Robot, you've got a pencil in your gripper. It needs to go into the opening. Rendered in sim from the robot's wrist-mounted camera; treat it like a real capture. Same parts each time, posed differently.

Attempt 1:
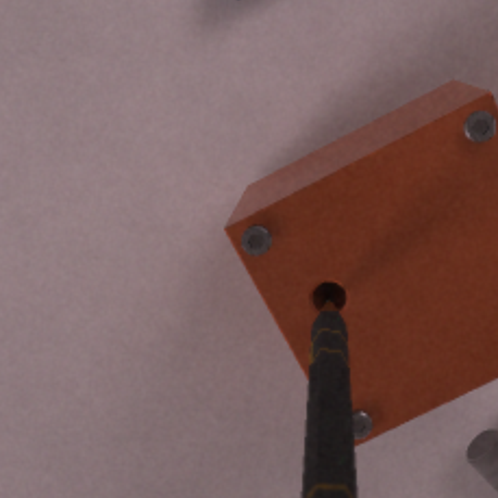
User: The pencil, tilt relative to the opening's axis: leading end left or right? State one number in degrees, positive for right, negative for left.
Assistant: 0

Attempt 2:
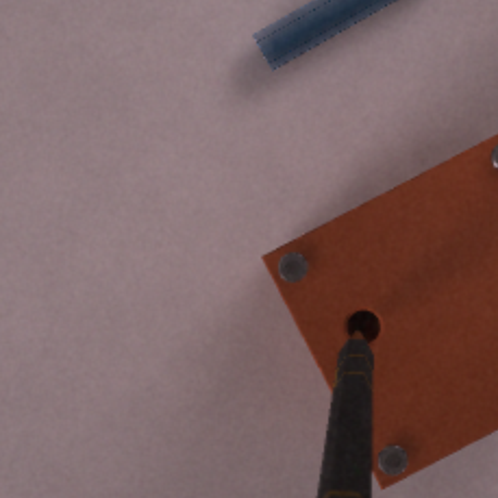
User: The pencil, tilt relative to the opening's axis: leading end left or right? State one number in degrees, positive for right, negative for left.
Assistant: +3

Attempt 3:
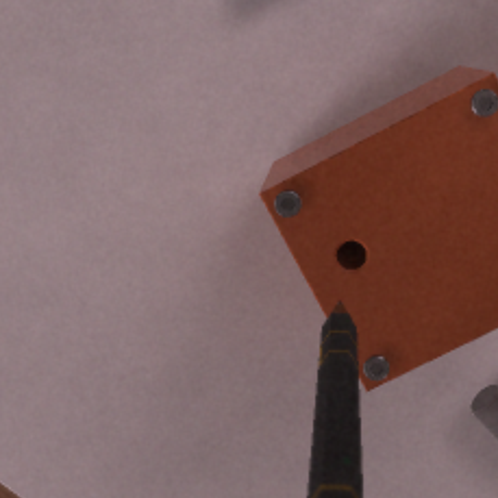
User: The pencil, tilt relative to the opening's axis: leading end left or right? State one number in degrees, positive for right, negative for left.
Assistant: +1

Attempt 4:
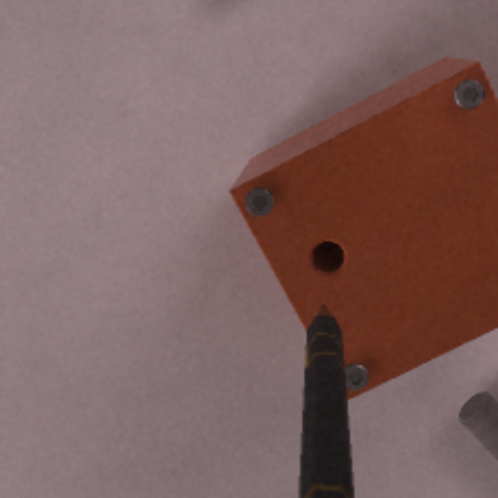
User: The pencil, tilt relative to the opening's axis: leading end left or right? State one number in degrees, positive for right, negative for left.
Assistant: -1

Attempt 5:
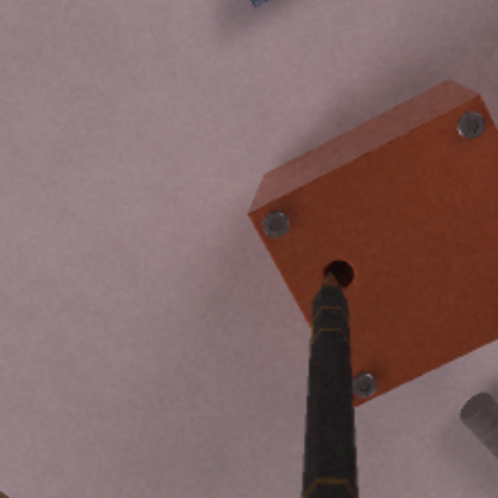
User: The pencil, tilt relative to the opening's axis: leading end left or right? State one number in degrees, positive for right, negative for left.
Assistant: 0

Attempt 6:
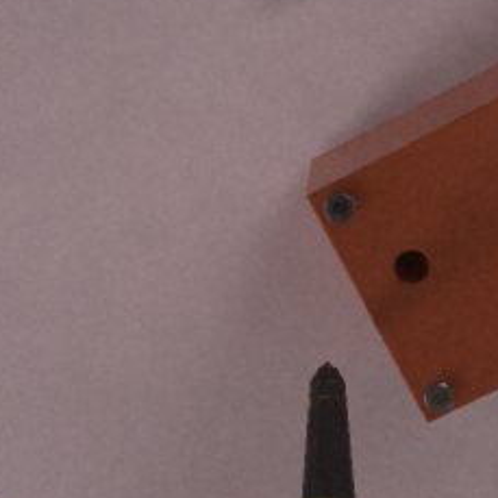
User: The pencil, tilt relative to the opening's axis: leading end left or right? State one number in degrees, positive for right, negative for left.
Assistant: -1

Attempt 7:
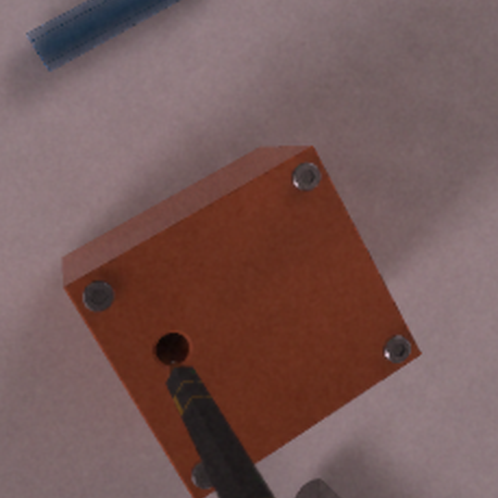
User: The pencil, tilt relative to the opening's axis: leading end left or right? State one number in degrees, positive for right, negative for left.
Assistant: 0

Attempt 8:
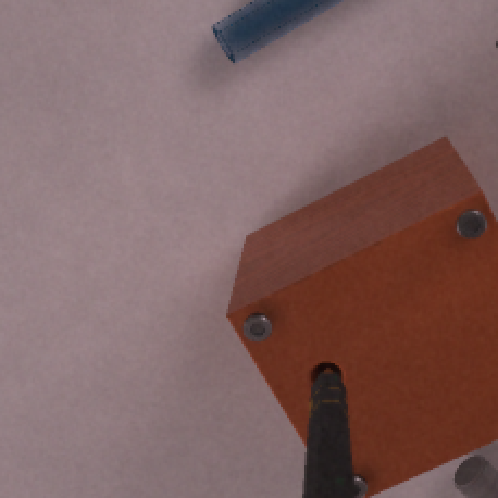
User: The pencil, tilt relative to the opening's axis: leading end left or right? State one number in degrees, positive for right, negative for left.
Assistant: 0
